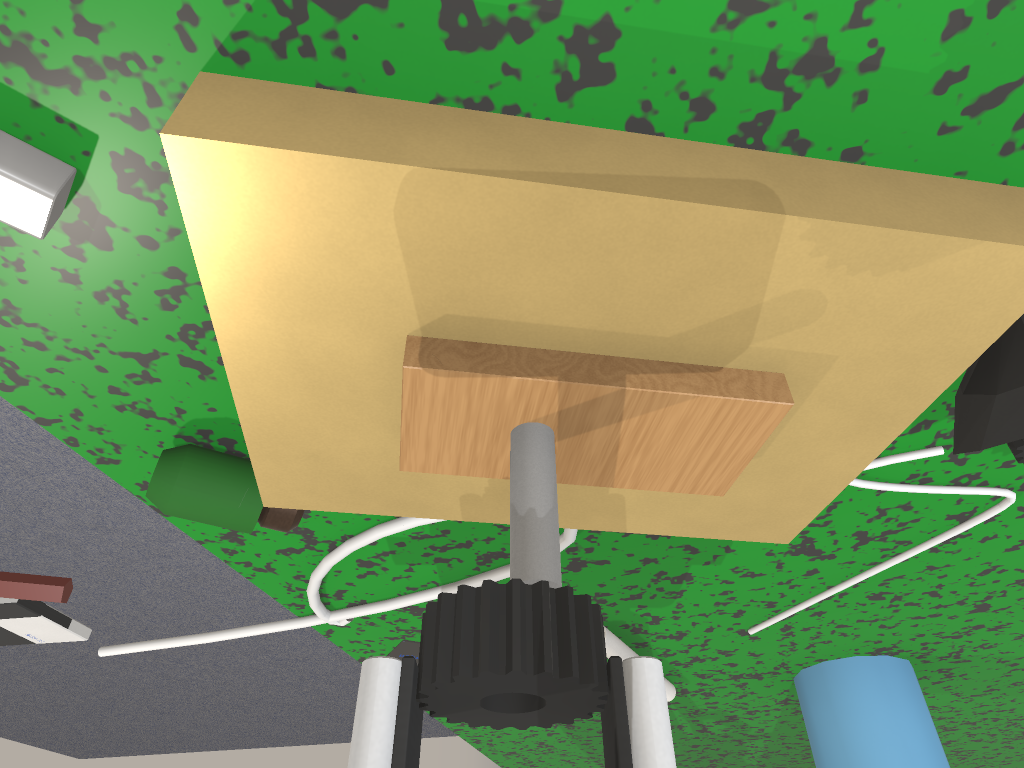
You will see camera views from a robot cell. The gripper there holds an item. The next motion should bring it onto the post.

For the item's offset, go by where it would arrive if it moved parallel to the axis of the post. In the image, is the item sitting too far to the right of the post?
No

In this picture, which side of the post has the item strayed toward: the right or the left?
It has strayed toward the left.

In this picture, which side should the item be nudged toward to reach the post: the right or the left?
It should be nudged toward the right.

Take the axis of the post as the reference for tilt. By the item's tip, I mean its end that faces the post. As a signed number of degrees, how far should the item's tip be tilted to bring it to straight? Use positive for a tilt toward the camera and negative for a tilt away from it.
+2°

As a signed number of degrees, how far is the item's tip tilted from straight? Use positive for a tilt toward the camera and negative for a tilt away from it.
-2°

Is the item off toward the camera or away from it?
toward

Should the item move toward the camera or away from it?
away
